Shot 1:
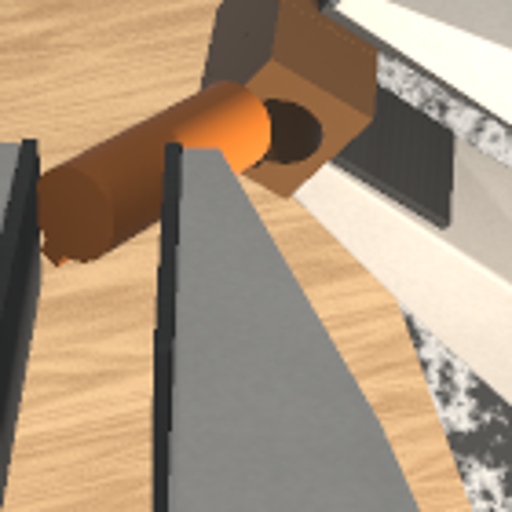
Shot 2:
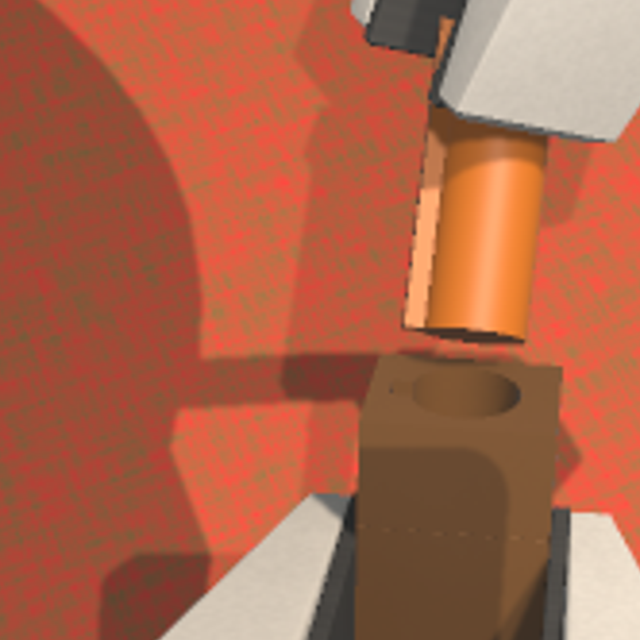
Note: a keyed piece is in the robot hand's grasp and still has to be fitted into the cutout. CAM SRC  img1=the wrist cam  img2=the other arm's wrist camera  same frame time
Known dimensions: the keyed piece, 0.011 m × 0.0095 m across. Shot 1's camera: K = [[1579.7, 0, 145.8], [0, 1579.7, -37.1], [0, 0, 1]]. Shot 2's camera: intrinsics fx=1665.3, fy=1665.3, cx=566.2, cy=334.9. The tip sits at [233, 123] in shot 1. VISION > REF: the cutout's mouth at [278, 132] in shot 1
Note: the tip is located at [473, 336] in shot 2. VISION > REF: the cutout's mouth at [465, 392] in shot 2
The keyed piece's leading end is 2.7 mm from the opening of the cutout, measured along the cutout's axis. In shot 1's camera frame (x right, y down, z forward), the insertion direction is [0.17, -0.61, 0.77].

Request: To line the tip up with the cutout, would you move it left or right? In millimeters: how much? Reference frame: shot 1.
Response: right, 5 mm
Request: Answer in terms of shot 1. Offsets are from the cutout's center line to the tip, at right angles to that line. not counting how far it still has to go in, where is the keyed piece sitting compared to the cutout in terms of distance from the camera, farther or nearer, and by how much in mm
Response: nearer, 3 mm
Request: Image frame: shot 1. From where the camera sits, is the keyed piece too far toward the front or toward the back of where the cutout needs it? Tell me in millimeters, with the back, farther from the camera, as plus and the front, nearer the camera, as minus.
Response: -3 mm
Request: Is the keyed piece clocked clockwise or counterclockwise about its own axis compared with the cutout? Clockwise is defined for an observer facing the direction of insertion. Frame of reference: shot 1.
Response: counterclockwise
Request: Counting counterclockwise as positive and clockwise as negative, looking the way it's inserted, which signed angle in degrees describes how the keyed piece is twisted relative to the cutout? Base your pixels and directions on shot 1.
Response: 11°
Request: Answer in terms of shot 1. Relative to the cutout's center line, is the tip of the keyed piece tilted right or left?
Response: right
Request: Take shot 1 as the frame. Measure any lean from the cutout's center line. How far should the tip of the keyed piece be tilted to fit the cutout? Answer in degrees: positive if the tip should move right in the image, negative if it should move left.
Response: -28°
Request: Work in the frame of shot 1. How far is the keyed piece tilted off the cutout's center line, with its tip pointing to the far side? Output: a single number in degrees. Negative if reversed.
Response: +18
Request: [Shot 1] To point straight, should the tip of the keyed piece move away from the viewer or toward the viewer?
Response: toward
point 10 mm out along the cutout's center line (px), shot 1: [268, 198]
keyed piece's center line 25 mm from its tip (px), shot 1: [91, 203]
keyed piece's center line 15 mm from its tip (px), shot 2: [492, 171]
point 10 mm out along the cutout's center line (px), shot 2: [470, 285]
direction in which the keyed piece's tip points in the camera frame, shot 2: [-0.11, 0.98, -0.14]
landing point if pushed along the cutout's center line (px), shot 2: [471, 364]
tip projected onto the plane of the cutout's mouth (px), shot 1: [236, 106]
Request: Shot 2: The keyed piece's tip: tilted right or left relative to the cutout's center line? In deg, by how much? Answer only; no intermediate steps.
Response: left, 4°
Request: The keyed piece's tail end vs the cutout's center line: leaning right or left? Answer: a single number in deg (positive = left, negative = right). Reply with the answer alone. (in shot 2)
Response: -4
